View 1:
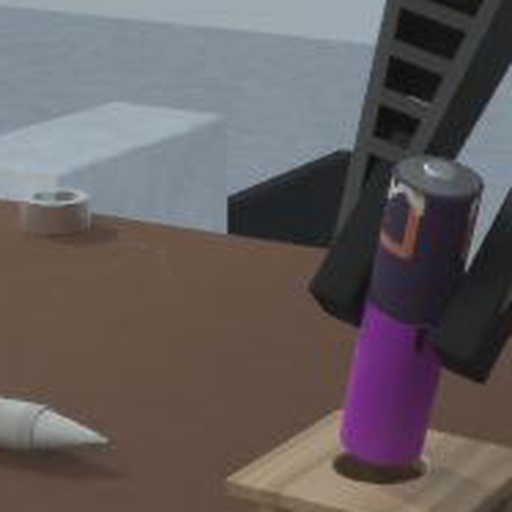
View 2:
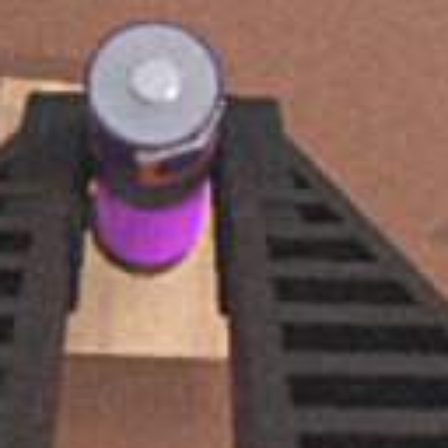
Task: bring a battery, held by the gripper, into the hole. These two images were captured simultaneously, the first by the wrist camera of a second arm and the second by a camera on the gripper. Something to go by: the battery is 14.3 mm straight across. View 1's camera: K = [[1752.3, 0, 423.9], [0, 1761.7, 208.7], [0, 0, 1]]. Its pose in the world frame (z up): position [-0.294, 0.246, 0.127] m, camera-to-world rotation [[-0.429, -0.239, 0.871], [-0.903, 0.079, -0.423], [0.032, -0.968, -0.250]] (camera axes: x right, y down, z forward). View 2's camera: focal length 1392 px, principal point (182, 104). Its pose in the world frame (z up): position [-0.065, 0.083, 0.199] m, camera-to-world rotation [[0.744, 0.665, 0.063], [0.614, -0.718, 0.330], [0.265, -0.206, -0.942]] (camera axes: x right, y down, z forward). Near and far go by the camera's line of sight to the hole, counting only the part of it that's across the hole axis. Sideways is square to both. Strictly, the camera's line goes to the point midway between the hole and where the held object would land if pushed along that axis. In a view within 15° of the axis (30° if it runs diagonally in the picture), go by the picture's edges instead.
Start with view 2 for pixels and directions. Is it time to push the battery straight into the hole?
No. Swing the battery's tail end 13° down in the image and 8° away from the camera, pivoting on its leading end. Then push it straight in.
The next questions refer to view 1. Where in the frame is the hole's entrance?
(380, 464)
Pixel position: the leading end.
(380, 441)
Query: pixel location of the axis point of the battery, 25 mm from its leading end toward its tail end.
(408, 313)
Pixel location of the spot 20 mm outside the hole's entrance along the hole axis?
(384, 350)
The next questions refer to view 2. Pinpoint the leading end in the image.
(150, 212)
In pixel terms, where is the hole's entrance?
(142, 218)
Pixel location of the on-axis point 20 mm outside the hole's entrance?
(181, 197)
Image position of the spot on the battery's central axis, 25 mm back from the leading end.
(151, 157)
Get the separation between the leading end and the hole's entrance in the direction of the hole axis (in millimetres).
4.2
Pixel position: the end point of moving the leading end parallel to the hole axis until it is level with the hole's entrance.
(142, 216)
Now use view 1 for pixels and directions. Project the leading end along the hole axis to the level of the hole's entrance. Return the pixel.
(380, 464)
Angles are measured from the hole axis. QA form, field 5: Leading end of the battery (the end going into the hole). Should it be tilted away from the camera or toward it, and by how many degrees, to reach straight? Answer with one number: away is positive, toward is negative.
-13°
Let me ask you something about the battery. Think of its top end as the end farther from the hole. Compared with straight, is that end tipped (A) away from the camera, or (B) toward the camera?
B
